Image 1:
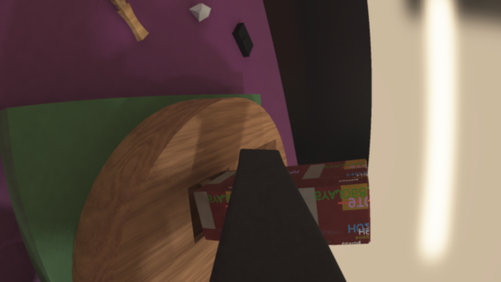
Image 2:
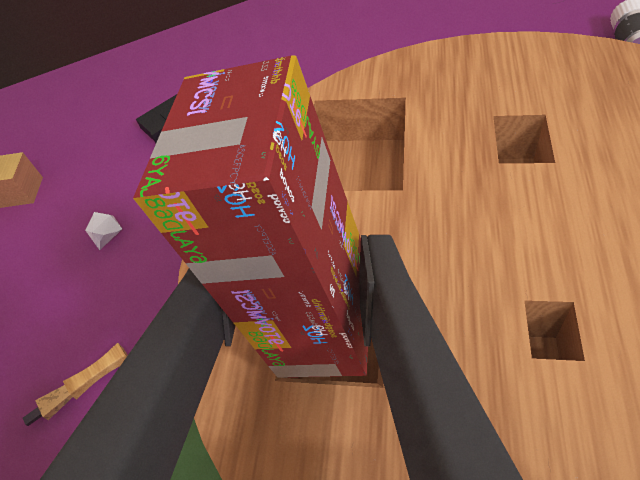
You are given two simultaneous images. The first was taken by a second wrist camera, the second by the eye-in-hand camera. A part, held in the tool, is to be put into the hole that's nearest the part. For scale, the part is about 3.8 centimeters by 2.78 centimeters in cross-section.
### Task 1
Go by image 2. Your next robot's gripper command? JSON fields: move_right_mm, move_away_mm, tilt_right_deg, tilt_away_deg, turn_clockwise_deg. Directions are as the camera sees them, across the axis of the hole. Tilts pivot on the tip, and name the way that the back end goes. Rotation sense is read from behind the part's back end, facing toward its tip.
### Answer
{"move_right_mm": 2.6, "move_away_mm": 2.2, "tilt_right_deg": 8, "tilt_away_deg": -4, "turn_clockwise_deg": 1}
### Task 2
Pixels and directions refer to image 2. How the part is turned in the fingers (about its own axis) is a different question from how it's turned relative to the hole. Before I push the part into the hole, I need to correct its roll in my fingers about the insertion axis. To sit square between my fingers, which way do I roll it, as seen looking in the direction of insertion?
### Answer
Counterclockwise
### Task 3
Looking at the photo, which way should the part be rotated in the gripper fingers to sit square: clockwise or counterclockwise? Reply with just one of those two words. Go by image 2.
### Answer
counterclockwise
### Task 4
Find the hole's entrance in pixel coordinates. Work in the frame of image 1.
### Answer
[213, 202]
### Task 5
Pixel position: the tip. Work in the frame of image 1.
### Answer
[216, 202]
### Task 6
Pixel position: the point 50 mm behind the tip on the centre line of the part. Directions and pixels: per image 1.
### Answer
[301, 201]
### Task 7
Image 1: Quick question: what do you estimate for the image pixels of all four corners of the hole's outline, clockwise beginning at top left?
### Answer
[190, 190], [228, 170], [230, 212], [196, 239]
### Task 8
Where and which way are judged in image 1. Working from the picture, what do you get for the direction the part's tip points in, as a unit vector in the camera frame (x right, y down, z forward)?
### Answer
[-0.90, 0.11, 0.42]
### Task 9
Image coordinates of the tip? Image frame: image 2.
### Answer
[327, 322]
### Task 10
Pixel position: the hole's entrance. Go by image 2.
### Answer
[335, 320]
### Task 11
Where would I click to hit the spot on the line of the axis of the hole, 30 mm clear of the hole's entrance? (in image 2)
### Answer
[323, 270]
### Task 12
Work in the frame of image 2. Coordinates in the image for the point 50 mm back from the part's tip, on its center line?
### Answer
[274, 223]
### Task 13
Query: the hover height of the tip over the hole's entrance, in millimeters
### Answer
4.3 mm
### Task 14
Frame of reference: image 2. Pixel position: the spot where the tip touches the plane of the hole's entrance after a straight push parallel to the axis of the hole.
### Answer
[329, 328]
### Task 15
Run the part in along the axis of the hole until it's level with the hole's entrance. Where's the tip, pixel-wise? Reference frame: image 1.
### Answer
[210, 201]
